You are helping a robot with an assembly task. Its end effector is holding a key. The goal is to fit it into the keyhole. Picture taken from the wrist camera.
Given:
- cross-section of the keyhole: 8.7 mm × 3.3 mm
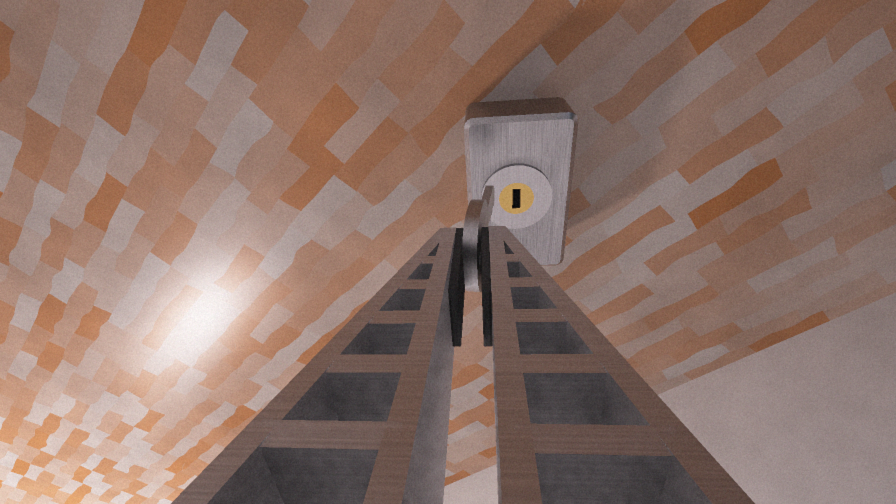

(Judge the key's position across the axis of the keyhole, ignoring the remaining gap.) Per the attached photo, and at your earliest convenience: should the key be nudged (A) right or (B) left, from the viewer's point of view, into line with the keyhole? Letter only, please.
A
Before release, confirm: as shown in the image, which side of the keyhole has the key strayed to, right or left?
Left
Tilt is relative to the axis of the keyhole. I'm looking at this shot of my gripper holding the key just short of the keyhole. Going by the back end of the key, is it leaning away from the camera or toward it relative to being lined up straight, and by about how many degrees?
Toward the camera, 2°
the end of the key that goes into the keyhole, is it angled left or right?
right
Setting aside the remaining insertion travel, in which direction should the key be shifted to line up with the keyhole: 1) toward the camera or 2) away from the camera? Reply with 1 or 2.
2
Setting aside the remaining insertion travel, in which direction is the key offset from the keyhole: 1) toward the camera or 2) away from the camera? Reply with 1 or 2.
1
